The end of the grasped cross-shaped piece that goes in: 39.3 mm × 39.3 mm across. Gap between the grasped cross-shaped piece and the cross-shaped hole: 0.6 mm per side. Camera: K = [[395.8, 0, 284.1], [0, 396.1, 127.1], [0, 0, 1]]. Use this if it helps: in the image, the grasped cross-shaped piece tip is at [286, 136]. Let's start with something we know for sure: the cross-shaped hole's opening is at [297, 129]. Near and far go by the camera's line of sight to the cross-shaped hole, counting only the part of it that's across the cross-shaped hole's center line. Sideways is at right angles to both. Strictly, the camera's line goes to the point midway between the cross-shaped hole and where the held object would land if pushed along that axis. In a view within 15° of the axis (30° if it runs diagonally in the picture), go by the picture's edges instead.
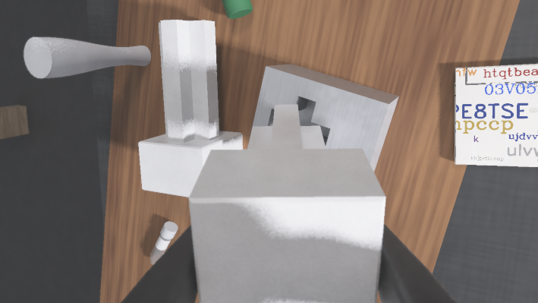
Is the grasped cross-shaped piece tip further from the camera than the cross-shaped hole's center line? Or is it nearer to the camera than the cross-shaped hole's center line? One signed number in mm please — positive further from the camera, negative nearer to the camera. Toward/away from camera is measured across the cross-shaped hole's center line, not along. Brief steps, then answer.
Tip at [286, 136], cross-shaped hole at [297, 129]
Gap along the axis ≈ 17.2 mm
Pushed straight in, it lands at [297, 131]
Its miss has a component of 1.3 px further from the camera
Scale that way ≈ 1.45 px/mm
Offset = 1.3 / 1.45 = 0.9 mm
Answer: 0.9
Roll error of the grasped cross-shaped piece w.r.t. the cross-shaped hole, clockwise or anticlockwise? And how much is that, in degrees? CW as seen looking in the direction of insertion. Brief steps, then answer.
Across its tip, its midline runs from [253, 136] to [319, 136]
Matched to the cross-shaped hole, that would run from [253, 129] to [318, 143]
So it's rolled about 13° anticlockwise
Answer: anticlockwise, 13°
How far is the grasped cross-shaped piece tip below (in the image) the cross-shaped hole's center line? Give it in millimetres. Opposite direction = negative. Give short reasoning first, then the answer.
Tip at [286, 136], cross-shaped hole at [297, 129]
Gap along the axis ≈ 17.2 mm
Pushed straight in, it lands at [297, 131]
Its miss has a component of 1.8 px toward the bottom of the picture
Scale that way ≈ 1.59 px/mm
Offset = 1.8 / 1.59 = 1.1 mm
Answer: 1.1
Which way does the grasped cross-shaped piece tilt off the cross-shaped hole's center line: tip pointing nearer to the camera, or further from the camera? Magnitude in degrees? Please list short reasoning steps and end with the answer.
Tip at [286, 136]
50 mm back along its center line: [286, 174]
If it were straight, that would be at [245, 157]
The difference has a component of 24.5 px nearer to the camera
At about 1.83 px/mm, that's 24.5 / 1.83 = 13.4 mm
Its tail end leans asin(13.4 / 50) = 16° that way, so its tip points further from the camera
Answer: further, 16°
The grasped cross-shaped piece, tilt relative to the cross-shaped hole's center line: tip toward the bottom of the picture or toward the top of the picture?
up
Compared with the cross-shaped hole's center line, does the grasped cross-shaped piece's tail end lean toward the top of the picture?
no
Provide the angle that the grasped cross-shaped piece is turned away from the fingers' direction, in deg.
0°
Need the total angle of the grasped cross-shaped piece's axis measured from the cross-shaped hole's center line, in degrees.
24°
